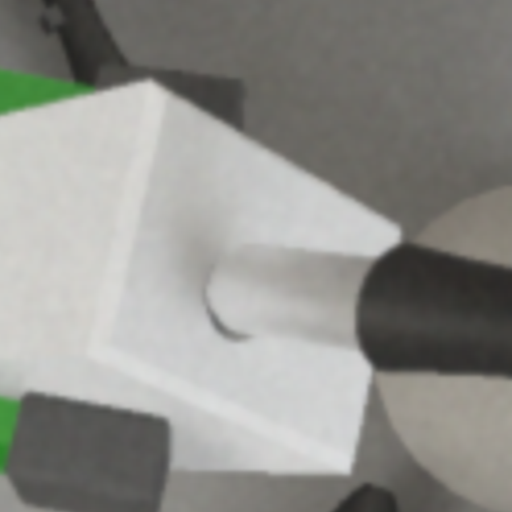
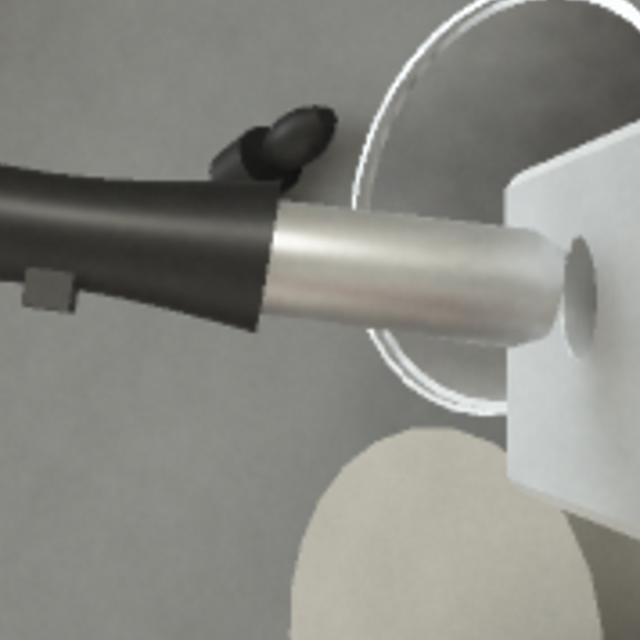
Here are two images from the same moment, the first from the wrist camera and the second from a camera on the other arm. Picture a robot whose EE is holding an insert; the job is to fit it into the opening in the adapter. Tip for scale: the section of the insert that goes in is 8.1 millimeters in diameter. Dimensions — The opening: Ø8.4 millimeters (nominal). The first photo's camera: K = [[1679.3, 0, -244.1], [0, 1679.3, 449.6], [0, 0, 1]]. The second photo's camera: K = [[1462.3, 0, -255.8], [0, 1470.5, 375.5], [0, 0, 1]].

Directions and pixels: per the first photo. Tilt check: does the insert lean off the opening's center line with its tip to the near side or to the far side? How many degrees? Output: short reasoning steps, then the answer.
If it were straight, the insert would be seen about 48° from end-on
It's seen about 48° from end-on
Its back end leans 48 - 48 = 0°
Answer: 0°

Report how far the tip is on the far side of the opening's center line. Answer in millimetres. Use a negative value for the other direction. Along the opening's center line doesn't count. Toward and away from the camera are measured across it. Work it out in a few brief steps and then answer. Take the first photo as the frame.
The first photo: tip at [231, 285], opening at [237, 297]
The second photo: tip at [552, 292], opening at [577, 298]
Let g be the gap along the axis, d the offset away from the first photo's camera, and s the offset downward in the first photo
s ≈ -1.1 mm
In the first photo it looks -0.4 mm out along the axis: 0.75 g + 0.66 d = -0.4
In the second photo it looks 1.5 mm out along the axis: 0.97 g + 0.23 d + 0.1 s = 1.5
Solving: g = 2.5 mm, d = -3.4 mm
Answer: -3.4

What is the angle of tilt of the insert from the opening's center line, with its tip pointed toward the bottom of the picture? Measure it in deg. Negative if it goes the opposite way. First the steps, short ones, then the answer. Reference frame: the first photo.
Tip at [231, 285]
20 mm back along its center line: [417, 311]
If it were straight, that would be at [421, 267]
The difference has a component of 42.7 px toward the bottom of the picture
At about 12.32 px/mm, that's 42.7 / 12.32 = 3.5 mm
Its back end leans asin(3.5 / 20) = 10° that way, so its tip points toward the top of the picture
Answer: -10
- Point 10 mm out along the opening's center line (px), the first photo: [324, 289]
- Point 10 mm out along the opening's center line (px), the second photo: [420, 302]
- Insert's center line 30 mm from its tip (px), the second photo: [99, 235]
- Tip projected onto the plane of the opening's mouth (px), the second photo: [593, 291]
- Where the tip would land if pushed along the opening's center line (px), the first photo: [210, 287]
